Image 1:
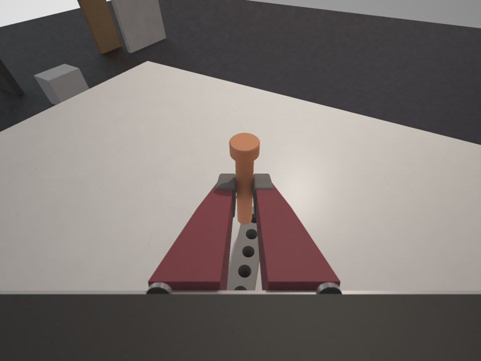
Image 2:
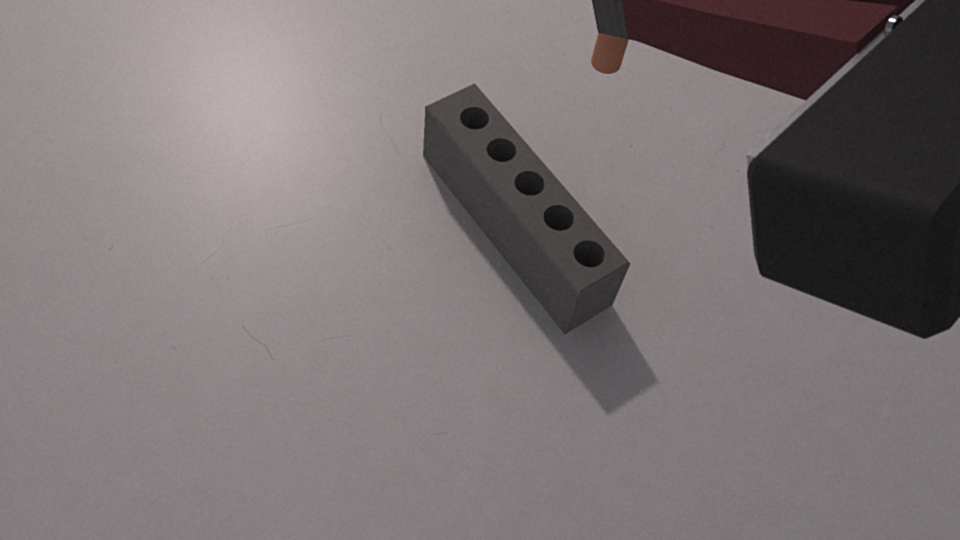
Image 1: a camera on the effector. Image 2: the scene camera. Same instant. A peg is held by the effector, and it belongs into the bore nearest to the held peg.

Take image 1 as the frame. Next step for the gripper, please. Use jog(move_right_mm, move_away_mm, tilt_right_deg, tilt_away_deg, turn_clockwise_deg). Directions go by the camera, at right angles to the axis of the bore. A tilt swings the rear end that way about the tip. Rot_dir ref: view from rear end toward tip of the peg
jog(0.0, 1.3, 0, 0, 0)
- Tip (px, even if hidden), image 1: [244, 219]
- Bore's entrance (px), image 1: [244, 271]
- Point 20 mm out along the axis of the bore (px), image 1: [244, 261]
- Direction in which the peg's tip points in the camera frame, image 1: [0.00, 0.68, 0.73]
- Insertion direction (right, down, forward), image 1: [0.00, 0.68, 0.73]
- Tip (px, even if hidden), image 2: [605, 64]
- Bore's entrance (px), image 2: [558, 217]
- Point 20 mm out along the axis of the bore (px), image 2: [567, 187]
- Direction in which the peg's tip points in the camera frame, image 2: [-0.08, 0.51, 0.86]
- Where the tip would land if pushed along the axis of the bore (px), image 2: [561, 219]
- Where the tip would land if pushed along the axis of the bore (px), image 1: [244, 272]
